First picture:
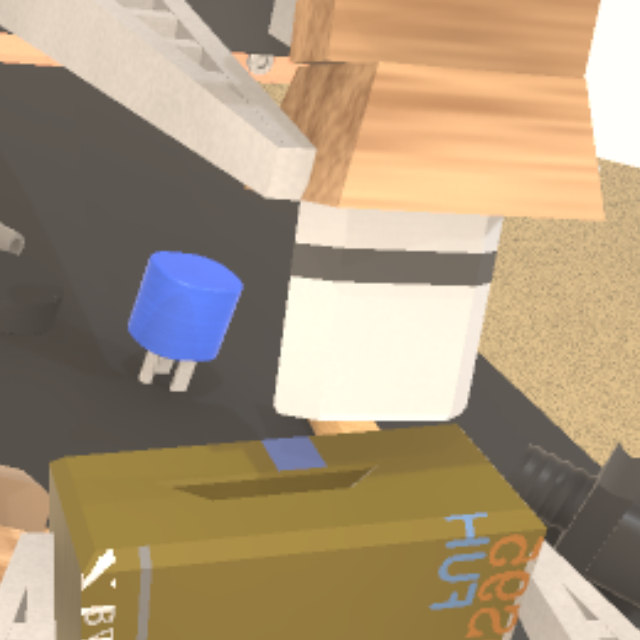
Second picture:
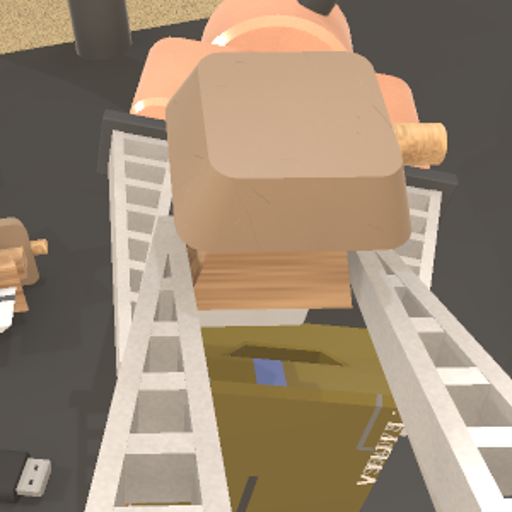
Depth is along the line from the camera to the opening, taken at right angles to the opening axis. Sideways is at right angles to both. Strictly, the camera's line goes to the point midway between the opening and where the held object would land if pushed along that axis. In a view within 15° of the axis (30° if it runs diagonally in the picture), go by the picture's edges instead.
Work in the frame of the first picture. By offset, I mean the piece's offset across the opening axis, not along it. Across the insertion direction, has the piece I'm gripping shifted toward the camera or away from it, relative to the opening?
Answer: It has shifted away from the camera.
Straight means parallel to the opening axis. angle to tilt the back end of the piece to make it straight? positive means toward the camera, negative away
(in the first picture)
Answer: +16°
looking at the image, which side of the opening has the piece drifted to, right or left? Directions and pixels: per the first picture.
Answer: right
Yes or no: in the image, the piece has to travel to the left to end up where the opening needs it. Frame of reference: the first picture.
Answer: Yes
